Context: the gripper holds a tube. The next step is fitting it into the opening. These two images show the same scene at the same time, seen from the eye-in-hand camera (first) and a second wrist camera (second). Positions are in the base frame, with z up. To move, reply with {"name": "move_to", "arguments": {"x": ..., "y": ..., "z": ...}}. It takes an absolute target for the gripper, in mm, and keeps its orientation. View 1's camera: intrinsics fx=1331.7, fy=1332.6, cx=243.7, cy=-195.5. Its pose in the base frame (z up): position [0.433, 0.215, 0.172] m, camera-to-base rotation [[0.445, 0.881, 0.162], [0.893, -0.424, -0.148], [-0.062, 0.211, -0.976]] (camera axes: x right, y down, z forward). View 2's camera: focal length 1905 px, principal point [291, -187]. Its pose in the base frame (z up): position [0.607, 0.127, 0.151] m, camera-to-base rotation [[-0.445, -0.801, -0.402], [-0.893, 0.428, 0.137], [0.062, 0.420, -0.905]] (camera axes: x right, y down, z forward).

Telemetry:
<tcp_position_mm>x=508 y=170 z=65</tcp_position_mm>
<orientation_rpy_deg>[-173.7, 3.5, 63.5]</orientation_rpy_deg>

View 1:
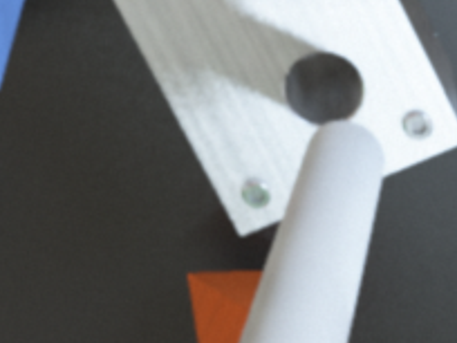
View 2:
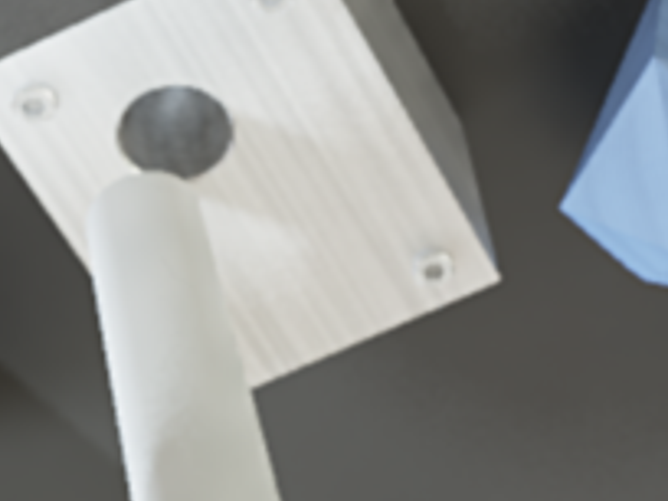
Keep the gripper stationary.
{"name": "move_to", "arguments": {"x": 508, "y": 170, "z": 65}}
